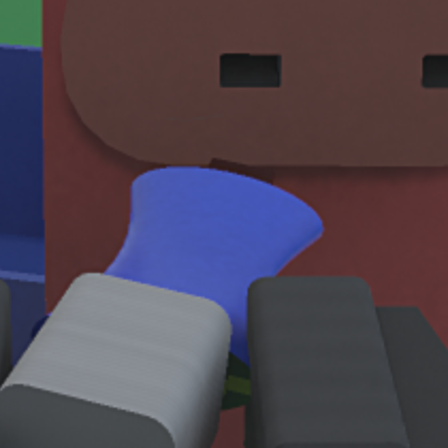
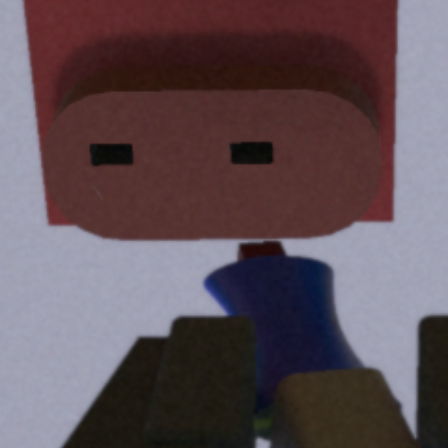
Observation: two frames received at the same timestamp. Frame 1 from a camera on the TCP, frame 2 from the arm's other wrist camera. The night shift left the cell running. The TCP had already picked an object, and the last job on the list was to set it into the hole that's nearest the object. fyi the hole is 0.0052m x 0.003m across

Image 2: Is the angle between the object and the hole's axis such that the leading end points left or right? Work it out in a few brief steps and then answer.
Leading end at x=258, y=250
20 mm back along its center line: x=307, y=370
If it were straight, that would be at x=249, y=377
The difference has a component of 57.9 px right
At about 11.4 px/mm, that's 57.9 / 11.4 = 5.1 mm
Its back end leans asin(5.1 / 20) = 15° that way, so its leading end points left
Final answer: left

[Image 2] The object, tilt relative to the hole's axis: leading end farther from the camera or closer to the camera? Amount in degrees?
farther, 2°

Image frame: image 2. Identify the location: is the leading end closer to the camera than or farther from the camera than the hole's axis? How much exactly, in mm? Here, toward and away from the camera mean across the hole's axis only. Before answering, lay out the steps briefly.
Image 2: leading end at x=258, y=250, hole at x=251, y=153
Image 1: leading end at x=242, y=178, hole at x=250, y=70
Let g be the gap along the axis, d the offset away from image 2's camera, and s the offset to the right in image 2
s ≈ 1.7 mm
In image 2 it looks 9.9 mm out along the axis: 0.48 g + 0.88 d - 0.01 s = 9.9
In image 1 it looks 7.4 mm out along the axis: 0.34 g - 0.91 d - 0.24 s = 7.4
Solving: g = 21.6 mm, d = -0.5 mm
Final answer: closer, 0.5 mm

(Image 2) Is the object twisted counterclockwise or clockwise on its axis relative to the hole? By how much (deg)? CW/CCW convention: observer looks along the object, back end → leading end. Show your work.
Across its leading end, its midline runs from x=236, y=252 to x=279, y=249
Matched to the hole, that would run from x=236, y=254 to x=279, y=247
So it's rolled about 6° clockwise
Final answer: clockwise, 6°
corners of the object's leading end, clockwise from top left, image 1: x=213, y=156, x=275, y=170, x=271, y=200, x=209, y=186
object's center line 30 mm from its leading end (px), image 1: x=125, y=394
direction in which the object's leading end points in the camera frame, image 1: [0.27, -0.22, 0.94]
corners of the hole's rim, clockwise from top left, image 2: x=229, y=142, x=272, y=141, x=273, y=163, x=230, y=164
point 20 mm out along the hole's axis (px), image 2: x=242, y=244
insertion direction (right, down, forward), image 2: [-0.02, -0.39, 0.92]
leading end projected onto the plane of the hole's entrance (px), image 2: x=265, y=150
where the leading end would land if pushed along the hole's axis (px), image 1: x=229, y=74

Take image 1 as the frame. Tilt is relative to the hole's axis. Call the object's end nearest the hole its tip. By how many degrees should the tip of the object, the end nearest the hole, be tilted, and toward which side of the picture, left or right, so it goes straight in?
15° to the left

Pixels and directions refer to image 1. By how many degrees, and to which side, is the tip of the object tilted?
15° to the right
